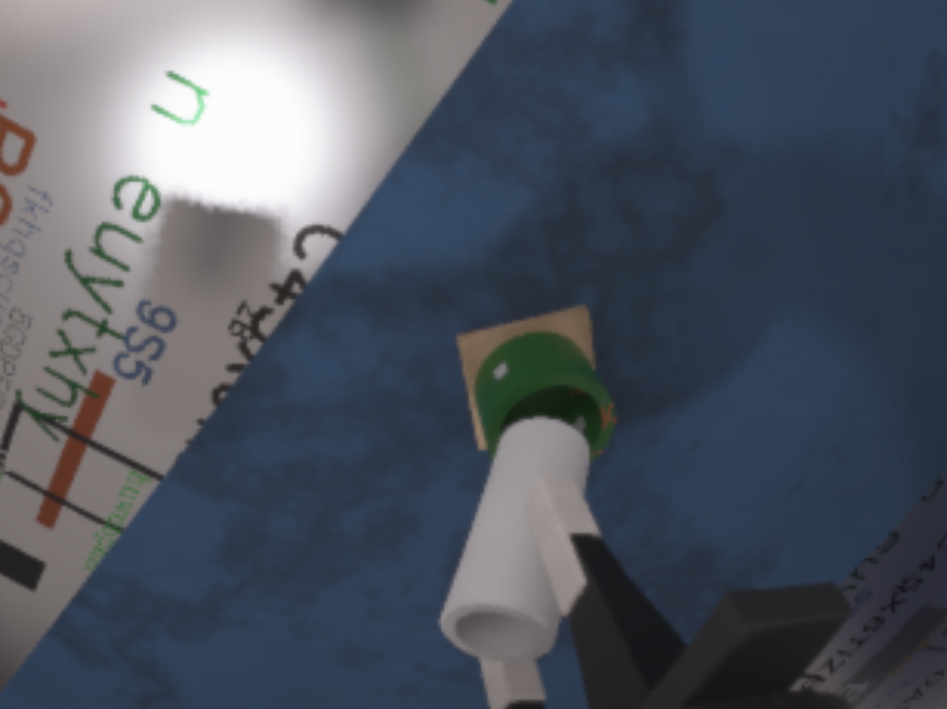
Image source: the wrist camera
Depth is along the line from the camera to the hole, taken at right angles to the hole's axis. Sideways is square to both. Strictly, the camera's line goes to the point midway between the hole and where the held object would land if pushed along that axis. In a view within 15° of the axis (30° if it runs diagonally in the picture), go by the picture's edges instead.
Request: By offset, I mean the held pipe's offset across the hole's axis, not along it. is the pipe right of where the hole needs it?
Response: no
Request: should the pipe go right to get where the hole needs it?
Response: yes
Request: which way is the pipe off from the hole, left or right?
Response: left
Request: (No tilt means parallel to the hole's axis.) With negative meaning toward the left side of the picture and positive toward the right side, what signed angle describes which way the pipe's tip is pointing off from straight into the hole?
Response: +22°
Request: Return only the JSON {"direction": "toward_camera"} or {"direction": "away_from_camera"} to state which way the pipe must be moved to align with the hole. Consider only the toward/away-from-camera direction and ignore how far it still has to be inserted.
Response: {"direction": "away_from_camera"}
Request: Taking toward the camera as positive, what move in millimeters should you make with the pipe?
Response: -1.9 mm
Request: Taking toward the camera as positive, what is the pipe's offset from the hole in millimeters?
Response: 1.9 mm
